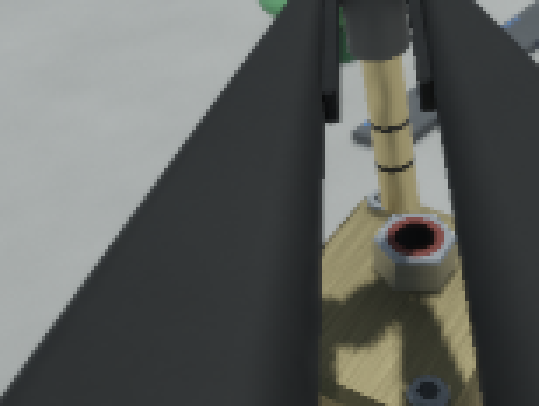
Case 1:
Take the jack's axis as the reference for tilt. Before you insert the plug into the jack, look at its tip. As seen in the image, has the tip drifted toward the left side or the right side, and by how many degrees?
The right side, 7.1 degrees

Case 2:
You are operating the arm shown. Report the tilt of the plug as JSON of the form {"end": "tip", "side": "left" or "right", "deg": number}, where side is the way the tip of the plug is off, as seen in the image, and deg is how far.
{"end": "tip", "side": "right", "deg": 7.1}

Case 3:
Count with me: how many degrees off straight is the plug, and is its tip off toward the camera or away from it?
2.7 degrees, toward the camera.

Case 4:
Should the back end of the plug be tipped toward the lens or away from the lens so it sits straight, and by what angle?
Toward the lens, 2.7°

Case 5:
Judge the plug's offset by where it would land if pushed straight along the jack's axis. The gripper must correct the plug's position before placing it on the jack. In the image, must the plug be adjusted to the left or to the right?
To the right

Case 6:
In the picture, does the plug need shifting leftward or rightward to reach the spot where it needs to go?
It needs shifting rightward.

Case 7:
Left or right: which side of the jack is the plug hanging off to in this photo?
left
